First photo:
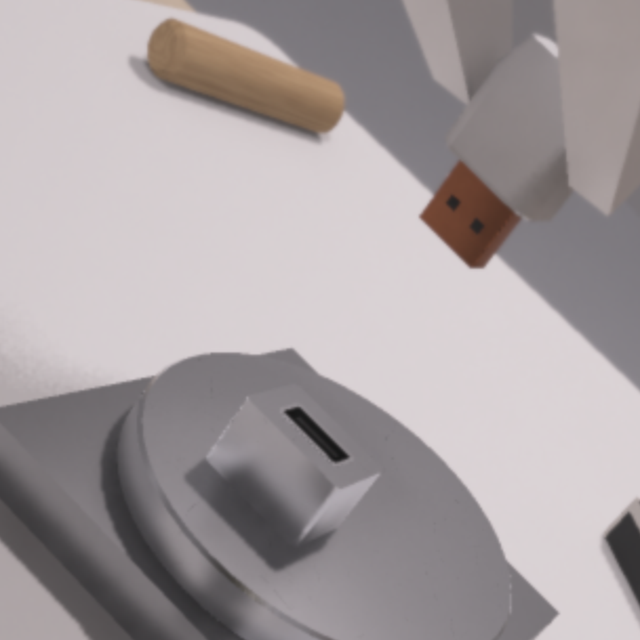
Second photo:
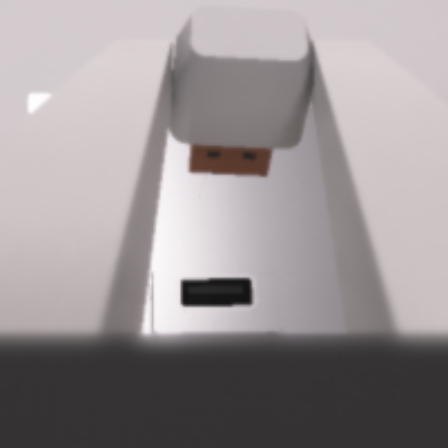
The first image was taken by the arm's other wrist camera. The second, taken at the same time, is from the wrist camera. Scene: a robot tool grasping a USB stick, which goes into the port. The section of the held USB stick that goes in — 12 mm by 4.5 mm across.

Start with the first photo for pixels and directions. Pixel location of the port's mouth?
(316, 434)
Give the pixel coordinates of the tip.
(450, 243)
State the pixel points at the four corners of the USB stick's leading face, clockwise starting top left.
(417, 217), (431, 217), (484, 269), (470, 270)
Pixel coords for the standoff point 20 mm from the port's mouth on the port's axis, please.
(381, 347)
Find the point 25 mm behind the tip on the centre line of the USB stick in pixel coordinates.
(548, 111)
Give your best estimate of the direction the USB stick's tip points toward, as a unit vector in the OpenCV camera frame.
[-0.60, 0.69, 0.41]
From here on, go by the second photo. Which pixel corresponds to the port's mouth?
(216, 292)
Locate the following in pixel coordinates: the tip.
(228, 162)
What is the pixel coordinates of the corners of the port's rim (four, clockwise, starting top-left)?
(179, 278), (251, 278), (253, 306), (180, 307)
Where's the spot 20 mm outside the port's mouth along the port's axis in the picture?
(226, 235)
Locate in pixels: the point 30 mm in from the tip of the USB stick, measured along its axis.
(247, 42)
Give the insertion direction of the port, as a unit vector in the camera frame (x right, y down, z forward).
[-0.09, 0.68, 0.72]
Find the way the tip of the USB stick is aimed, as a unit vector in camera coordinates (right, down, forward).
[-0.09, 0.68, 0.72]
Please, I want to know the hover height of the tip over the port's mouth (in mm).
40.4 mm
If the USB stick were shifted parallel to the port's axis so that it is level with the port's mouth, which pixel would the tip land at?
(208, 286)
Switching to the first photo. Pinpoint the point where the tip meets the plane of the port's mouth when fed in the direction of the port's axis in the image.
(314, 427)
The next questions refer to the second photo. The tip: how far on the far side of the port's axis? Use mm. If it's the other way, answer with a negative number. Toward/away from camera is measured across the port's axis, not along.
0.8
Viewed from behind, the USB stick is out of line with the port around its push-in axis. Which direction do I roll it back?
Counterclockwise
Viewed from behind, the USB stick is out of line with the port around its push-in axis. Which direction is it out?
Clockwise
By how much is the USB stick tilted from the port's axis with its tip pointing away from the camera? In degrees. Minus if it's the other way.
0.0
